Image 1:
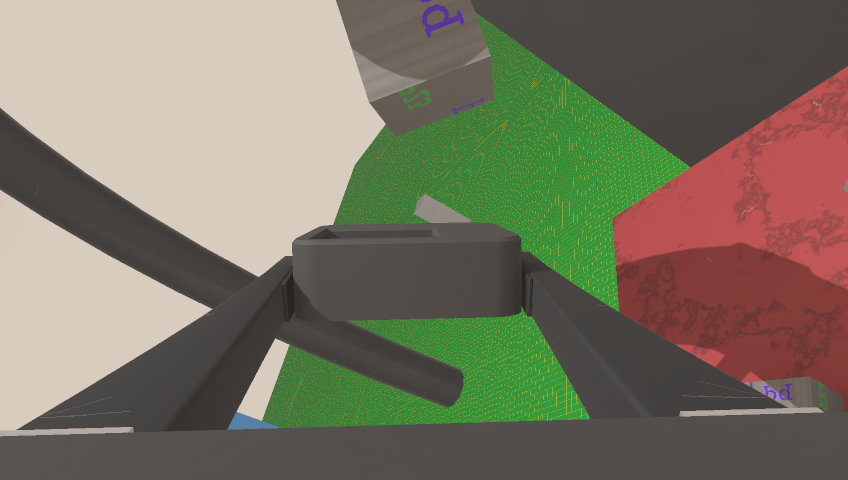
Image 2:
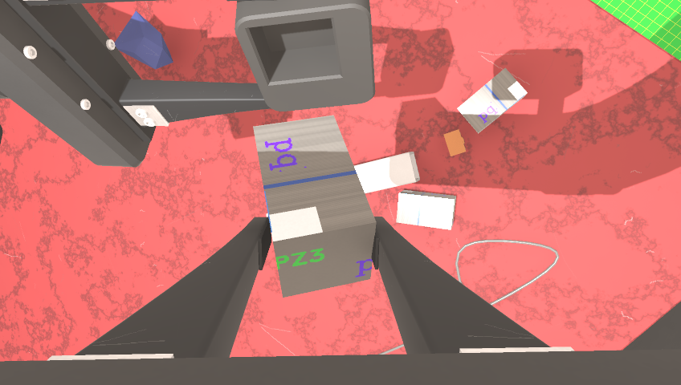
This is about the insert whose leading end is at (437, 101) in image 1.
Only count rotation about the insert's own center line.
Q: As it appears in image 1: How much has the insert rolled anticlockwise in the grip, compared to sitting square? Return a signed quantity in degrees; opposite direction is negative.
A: -1.9
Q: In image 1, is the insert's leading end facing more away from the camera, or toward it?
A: toward
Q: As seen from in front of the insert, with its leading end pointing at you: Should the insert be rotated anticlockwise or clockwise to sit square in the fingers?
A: anticlockwise
